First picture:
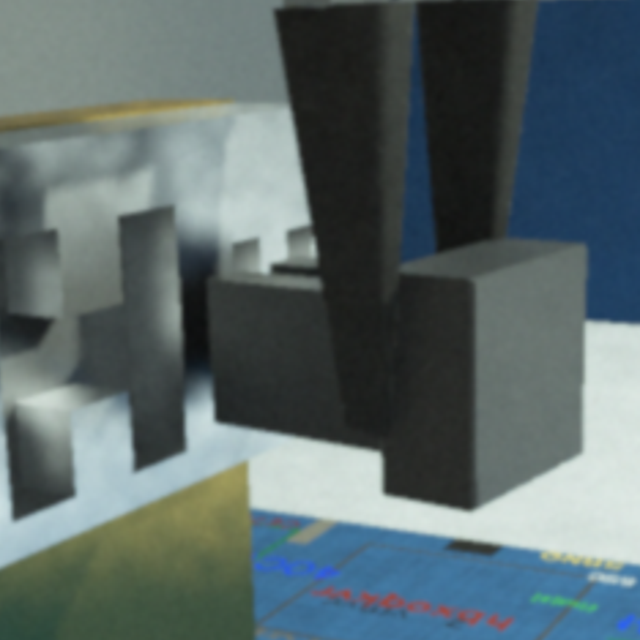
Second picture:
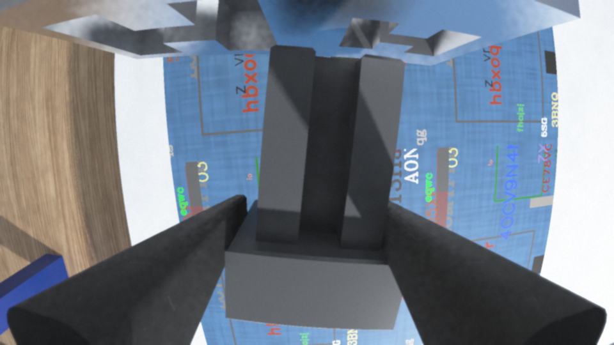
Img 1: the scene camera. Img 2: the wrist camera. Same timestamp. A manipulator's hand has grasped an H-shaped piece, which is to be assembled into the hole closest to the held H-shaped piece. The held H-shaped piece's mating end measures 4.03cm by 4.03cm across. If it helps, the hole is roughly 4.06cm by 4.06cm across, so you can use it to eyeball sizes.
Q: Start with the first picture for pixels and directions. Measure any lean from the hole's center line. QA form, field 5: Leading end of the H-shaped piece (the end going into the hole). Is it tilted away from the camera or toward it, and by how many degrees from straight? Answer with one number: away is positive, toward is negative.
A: 3°
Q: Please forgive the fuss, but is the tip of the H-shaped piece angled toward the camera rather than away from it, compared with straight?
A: No
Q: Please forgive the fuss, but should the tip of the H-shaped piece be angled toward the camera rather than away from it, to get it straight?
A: Yes
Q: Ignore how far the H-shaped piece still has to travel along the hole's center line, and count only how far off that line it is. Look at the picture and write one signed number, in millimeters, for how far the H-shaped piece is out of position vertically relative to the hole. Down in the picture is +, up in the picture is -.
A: +10.9 mm
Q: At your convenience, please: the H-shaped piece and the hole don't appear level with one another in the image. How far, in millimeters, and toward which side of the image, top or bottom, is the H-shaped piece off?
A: Toward the bottom, 10.9 mm
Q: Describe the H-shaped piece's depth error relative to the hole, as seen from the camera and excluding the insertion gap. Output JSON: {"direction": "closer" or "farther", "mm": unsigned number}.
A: {"direction": "closer", "mm": 21.2}
